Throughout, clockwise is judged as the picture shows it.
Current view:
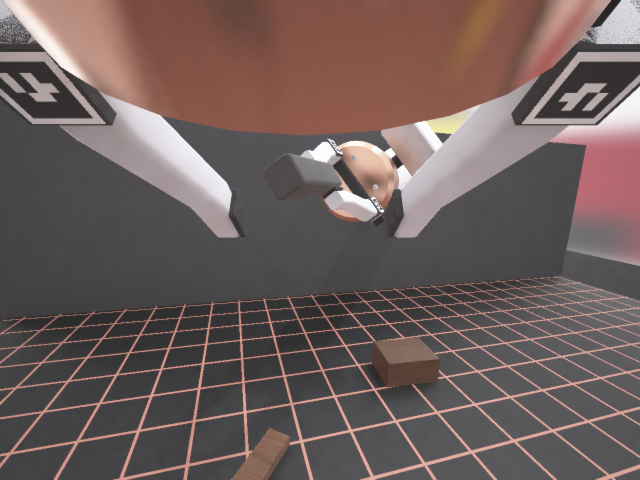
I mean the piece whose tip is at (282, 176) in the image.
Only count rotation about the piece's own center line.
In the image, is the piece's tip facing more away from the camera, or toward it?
toward
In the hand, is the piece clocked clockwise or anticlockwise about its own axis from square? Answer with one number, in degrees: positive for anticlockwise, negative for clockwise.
-6
